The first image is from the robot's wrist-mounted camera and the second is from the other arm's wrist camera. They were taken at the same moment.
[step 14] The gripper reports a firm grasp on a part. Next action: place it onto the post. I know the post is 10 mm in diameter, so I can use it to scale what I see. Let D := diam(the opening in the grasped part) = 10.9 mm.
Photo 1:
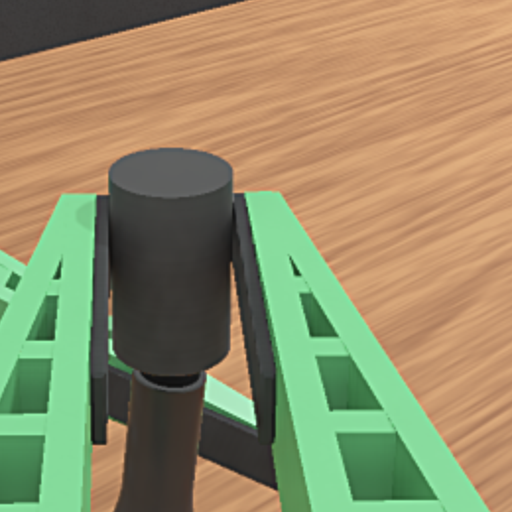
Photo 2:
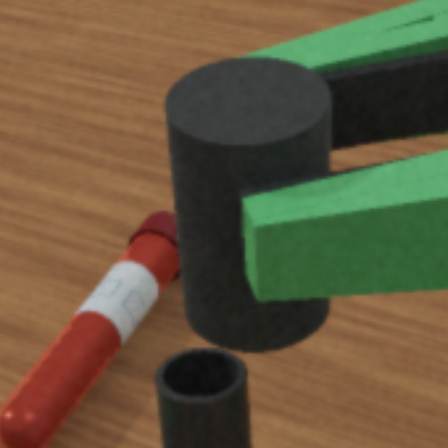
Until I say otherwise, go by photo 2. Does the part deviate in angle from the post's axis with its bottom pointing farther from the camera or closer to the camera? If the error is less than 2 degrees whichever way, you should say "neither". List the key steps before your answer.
Bottom at [257, 306]
20 mm back along its center line: [249, 140]
If it were straight, that would be at [247, 130]
The difference has a component of 9.4 px closer to the camera
At about 4.96 px/mm, that's 9.4 / 4.96 = 1.9 mm
Its back end leans asin(1.9 / 20) = 5° that way, so its bottom points farther from the camera
Answer: farther
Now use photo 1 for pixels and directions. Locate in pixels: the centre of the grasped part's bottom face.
[171, 346]
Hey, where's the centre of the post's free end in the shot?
[169, 371]
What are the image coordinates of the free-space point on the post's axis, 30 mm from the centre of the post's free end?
[191, 167]
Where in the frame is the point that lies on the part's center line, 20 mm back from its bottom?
[170, 204]
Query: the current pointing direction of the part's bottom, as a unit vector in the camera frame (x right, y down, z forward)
[0.02, 0.92, 0.40]
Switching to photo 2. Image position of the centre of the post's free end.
[200, 373]
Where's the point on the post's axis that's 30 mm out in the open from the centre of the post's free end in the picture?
[177, 115]
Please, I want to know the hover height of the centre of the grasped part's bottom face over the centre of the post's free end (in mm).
7.7 mm
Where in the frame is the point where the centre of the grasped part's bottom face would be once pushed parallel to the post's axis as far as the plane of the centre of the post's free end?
[260, 366]
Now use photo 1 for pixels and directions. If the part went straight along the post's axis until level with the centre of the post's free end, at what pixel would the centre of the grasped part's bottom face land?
[165, 397]
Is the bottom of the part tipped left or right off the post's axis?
right
